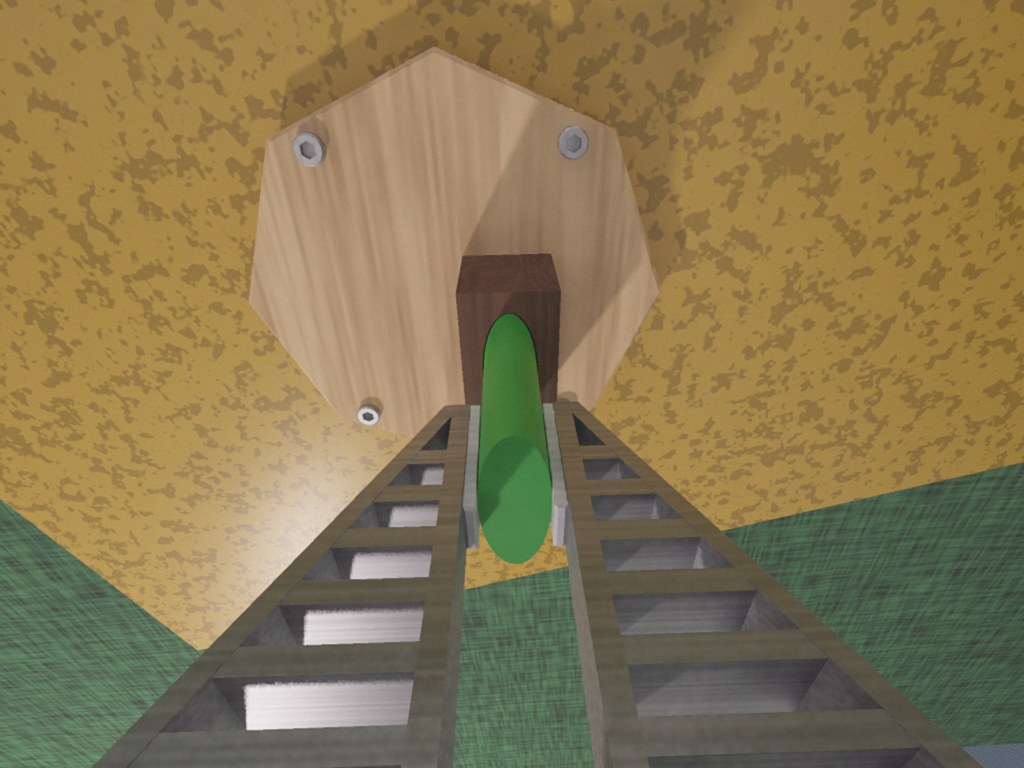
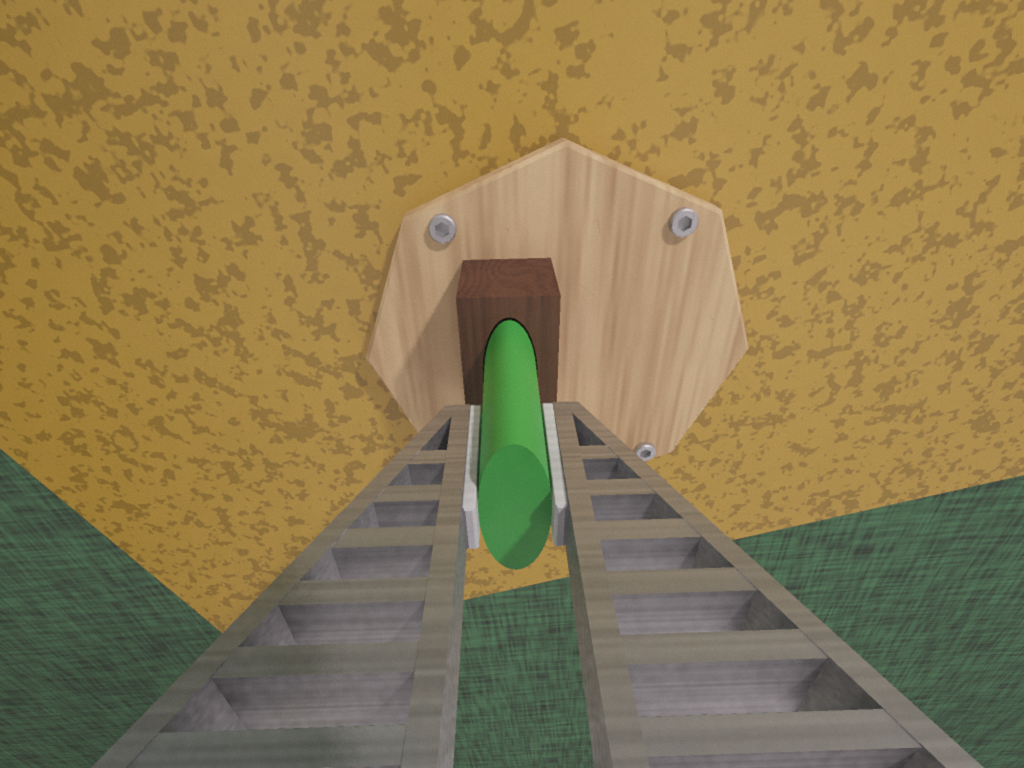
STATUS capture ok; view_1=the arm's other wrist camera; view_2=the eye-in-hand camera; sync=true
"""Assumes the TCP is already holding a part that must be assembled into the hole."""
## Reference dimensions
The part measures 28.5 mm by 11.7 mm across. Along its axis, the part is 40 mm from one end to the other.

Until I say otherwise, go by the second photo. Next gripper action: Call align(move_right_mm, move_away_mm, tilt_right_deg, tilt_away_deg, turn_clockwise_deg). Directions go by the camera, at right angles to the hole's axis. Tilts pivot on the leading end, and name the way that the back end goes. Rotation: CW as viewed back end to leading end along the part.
align(0.0, -0.2, 0, 0, 0)
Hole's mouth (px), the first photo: (510, 372)
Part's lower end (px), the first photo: (510, 371)
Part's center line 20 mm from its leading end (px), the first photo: (512, 427)
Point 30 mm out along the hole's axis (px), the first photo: (513, 463)
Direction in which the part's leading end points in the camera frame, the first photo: [-0.02, -0.55, 0.84]
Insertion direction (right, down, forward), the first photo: [-0.02, -0.55, 0.84]
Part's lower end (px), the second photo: (510, 377)
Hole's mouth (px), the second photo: (510, 376)
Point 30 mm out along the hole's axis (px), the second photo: (513, 468)
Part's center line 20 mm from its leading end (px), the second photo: (512, 433)
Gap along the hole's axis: 0 mm
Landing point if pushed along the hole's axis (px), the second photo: (510, 377)
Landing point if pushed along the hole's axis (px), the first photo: (510, 371)
